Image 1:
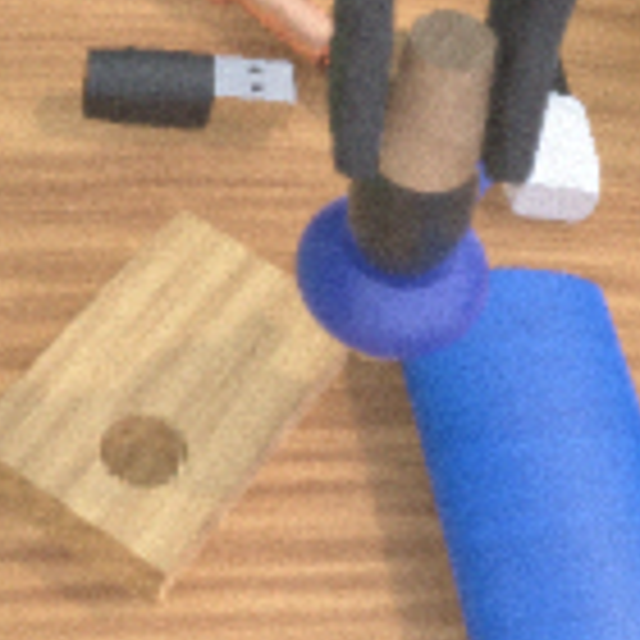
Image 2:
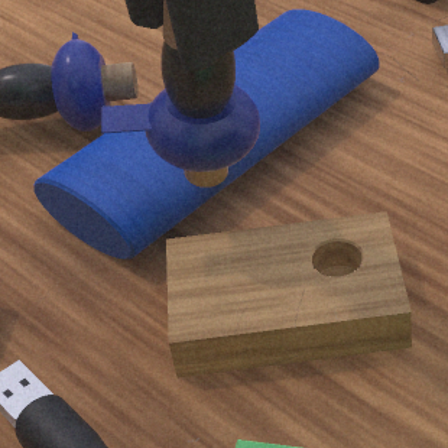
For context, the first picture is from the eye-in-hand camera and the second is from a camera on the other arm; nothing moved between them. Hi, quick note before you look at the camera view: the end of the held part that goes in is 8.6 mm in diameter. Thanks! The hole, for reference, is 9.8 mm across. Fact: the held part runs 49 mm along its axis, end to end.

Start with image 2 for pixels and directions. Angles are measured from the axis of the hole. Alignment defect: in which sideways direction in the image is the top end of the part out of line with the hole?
Right
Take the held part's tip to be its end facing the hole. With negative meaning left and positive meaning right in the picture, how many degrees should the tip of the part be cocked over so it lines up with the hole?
5°
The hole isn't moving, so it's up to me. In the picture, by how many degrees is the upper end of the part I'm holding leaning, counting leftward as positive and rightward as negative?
-5°
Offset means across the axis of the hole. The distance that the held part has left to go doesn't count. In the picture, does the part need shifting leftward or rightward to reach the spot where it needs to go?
It needs shifting rightward.
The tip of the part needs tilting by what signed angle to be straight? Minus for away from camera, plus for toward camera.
+5°
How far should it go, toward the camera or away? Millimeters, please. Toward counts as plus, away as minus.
+15.2 mm
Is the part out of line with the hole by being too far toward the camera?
No
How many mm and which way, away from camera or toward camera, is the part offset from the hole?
15.2 mm away from the camera.
